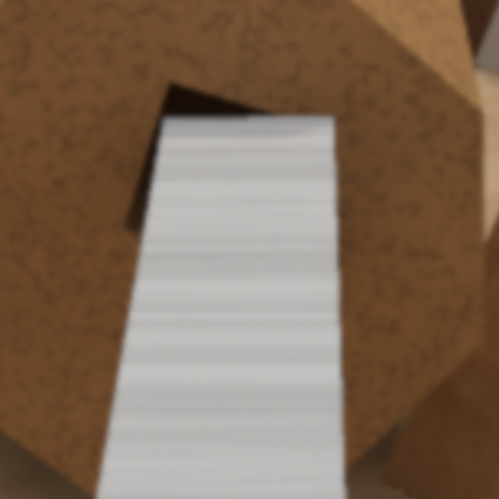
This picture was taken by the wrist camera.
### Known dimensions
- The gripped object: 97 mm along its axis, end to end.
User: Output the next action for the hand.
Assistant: Turn the gripped object 19 deg clockwise, as seen from its back end. Shift the gripped object 2 mm left and 1 mm to the far side. Then slide it straight in.
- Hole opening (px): (223, 181)
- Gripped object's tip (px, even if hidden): (249, 192)
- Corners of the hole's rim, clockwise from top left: (168, 81), (329, 130), (275, 275), (122, 229)
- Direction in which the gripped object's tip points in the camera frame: [0.08, -0.56, 0.82]
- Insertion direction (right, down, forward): [0.08, -0.56, 0.82]

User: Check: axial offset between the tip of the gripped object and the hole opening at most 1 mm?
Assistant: No
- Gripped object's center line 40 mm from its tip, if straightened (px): (234, 413)
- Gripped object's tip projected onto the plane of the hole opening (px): (250, 177)
